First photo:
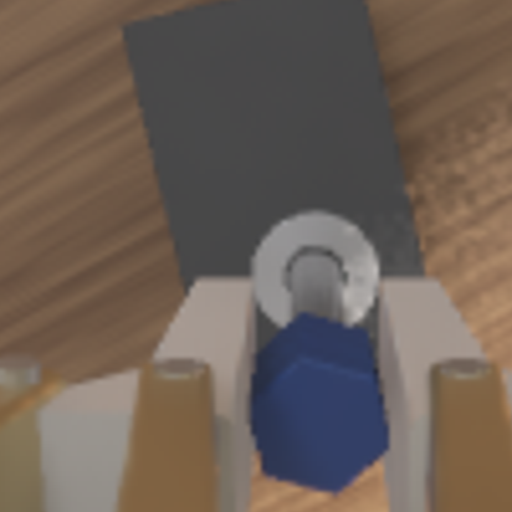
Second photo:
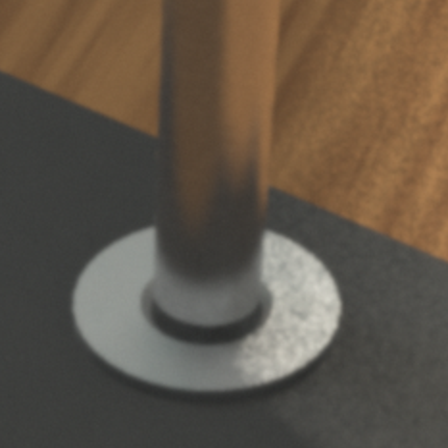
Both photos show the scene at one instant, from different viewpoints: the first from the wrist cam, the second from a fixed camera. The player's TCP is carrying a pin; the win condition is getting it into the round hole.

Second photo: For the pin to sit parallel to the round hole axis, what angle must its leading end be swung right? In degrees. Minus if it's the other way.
1.3

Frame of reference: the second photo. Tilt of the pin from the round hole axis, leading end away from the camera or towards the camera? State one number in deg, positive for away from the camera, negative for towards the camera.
-1.0

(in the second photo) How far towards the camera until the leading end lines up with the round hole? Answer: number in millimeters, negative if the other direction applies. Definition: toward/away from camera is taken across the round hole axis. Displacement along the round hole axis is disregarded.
0.0
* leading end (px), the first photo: (315, 277)
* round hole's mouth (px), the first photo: (315, 275)
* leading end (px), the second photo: (206, 291)
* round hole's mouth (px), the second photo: (206, 302)
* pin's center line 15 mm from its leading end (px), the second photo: (214, 131)
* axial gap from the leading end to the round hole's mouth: 1.1 mm
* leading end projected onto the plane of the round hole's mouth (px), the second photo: (206, 302)
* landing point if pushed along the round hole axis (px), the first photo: (315, 275)
